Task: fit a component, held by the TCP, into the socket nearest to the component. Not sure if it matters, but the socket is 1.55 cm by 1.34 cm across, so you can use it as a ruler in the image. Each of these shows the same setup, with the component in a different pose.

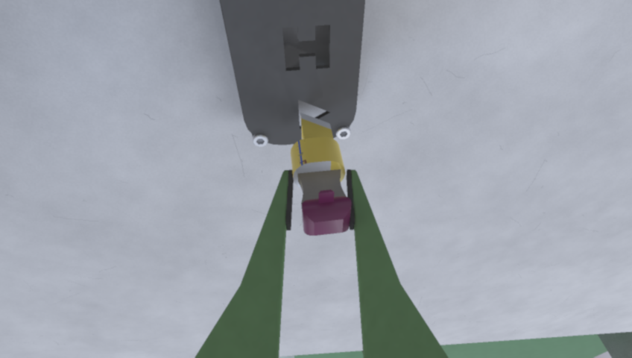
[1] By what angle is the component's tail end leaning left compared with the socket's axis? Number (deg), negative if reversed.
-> 0

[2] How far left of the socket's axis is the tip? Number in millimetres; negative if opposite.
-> 0.4
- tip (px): (310, 124)
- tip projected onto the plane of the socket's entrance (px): (308, 114)
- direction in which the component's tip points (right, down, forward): [-0.14, -0.74, 0.66]
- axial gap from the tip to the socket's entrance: 6.9 mm

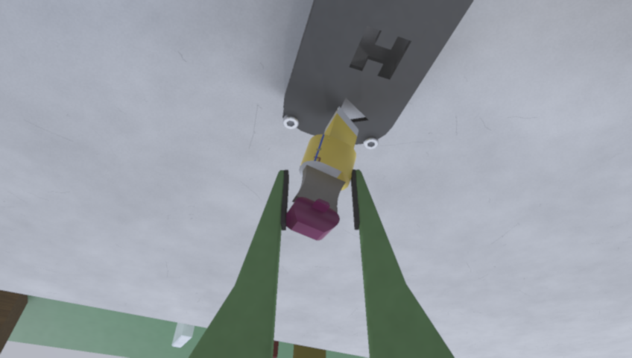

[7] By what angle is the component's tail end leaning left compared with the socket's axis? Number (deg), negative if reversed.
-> 13

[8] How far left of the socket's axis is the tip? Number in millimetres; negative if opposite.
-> 3.2
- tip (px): (341, 120)
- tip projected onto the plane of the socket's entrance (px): (341, 112)
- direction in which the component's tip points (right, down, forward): [0.24, -0.79, 0.57]
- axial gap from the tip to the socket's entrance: 5.4 mm

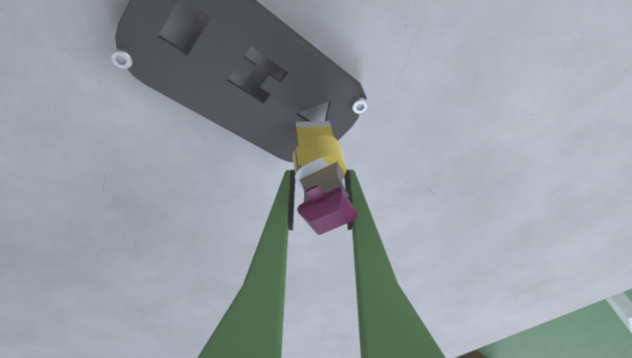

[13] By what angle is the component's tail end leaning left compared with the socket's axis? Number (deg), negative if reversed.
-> 0

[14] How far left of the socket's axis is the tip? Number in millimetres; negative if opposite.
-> 2.9
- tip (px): (312, 129)
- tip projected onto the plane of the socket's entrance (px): (311, 122)
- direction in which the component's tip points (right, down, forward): [-0.13, -0.67, 0.73]
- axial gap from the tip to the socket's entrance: 4.9 mm

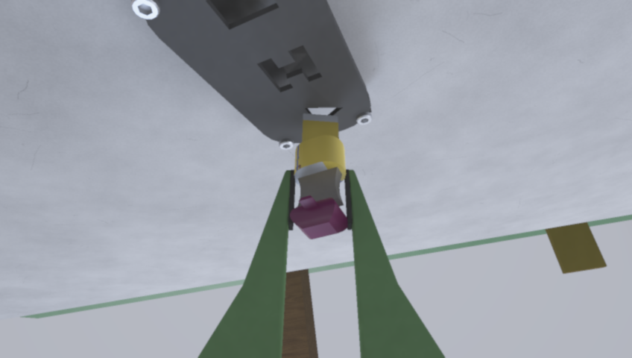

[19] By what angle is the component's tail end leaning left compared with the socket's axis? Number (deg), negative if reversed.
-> 6

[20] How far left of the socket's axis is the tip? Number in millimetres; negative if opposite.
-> 1.6
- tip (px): (319, 121)
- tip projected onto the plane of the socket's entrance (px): (318, 115)
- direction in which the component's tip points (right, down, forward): [-0.01, -0.78, 0.62]
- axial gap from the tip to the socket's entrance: 2.9 mm

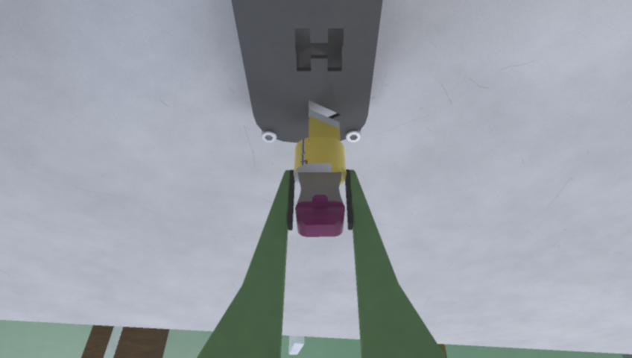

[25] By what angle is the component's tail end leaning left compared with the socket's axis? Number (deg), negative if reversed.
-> 0

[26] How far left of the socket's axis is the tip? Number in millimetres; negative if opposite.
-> 0.0
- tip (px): (319, 121)
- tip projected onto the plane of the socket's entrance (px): (319, 115)
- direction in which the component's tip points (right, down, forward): [-0.01, -0.78, 0.62]
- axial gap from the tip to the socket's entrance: 4.2 mm

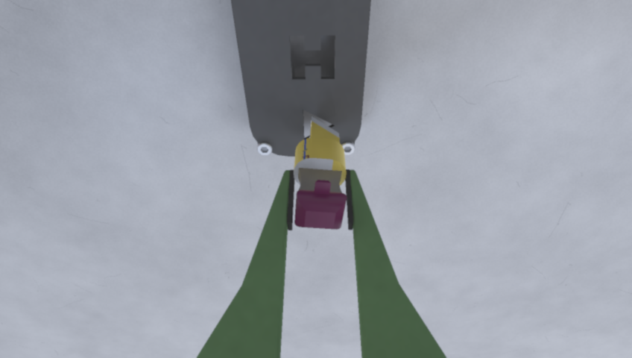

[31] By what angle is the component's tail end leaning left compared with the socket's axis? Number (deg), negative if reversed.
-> 0

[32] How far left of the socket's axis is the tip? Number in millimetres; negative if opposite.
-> -2.5
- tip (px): (319, 131)
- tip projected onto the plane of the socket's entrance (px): (319, 125)
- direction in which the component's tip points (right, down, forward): [-0.01, -0.65, 0.76]
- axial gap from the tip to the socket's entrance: 4.4 mm

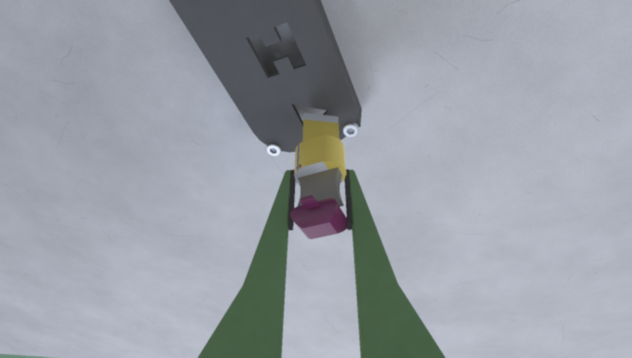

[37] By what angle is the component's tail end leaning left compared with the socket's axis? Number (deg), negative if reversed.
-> -9

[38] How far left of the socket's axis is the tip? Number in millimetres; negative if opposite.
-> -4.9
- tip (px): (319, 121)
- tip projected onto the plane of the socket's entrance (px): (320, 116)
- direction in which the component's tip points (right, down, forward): [-0.01, -0.78, 0.62]
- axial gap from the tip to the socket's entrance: 3.6 mm
